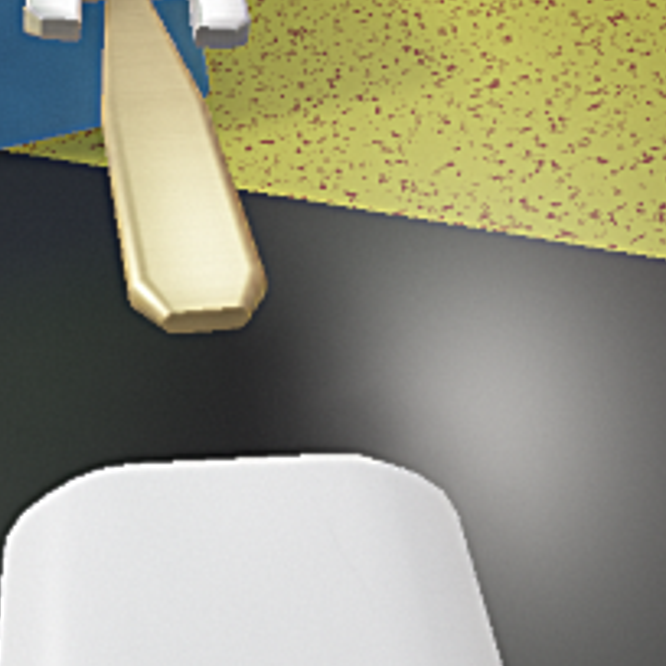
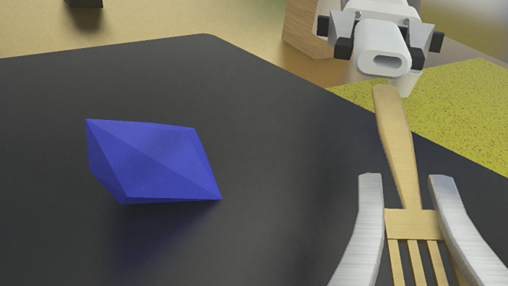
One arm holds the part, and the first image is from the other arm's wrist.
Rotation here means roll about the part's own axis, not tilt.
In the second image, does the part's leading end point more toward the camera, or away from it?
Away
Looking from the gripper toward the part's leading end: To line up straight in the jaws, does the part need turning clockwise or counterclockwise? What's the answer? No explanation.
Counterclockwise
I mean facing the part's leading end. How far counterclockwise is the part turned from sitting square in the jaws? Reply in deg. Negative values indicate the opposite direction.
5
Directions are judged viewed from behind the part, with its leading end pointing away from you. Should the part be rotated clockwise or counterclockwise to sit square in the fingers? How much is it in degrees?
Counterclockwise, 5°
